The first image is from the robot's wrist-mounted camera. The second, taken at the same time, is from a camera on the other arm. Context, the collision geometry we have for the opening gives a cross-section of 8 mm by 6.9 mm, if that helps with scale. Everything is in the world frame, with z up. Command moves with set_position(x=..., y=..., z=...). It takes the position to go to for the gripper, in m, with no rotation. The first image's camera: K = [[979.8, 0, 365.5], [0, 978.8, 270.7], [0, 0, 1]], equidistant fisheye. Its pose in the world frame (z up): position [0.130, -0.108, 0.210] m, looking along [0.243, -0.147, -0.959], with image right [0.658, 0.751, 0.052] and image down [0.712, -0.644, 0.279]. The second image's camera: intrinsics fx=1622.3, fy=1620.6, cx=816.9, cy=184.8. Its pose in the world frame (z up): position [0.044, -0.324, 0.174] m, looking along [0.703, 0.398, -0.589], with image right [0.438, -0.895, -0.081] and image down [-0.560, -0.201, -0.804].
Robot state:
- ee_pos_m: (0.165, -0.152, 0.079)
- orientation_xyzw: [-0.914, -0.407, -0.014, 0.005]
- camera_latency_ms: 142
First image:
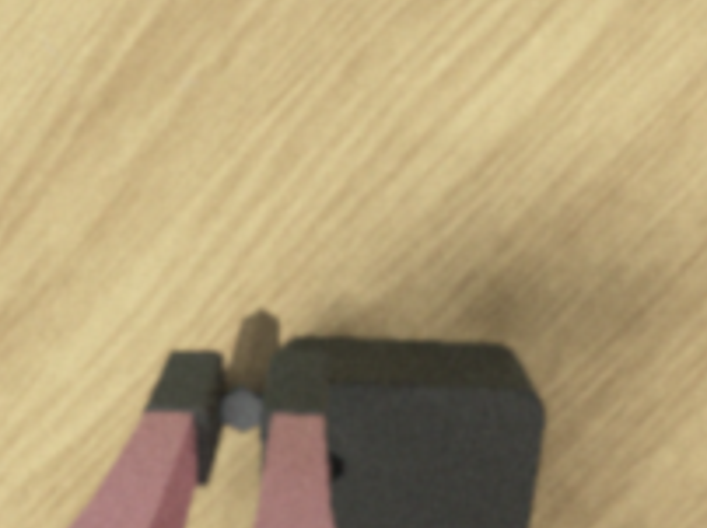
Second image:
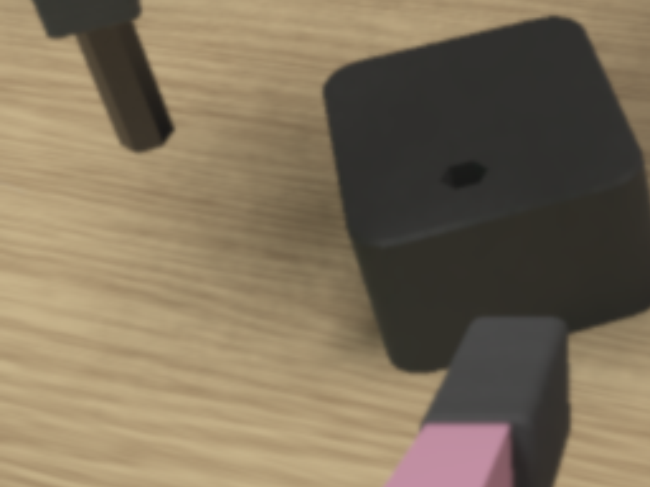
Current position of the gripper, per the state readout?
(0.165, -0.152, 0.079)

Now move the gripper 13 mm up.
set_position(x=0.165, y=-0.152, z=0.092)

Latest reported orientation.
[-0.914, -0.407, -0.014, 0.005]
